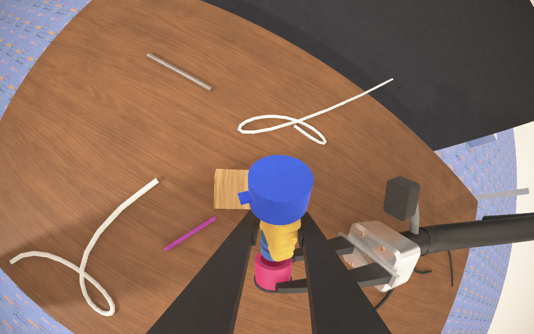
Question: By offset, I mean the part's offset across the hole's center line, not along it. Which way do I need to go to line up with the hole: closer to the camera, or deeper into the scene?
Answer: Deeper into the scene.
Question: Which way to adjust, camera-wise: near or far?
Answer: Far.
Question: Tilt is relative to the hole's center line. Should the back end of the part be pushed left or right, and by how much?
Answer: Left, 2°
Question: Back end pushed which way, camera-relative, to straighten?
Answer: Away from the camera.
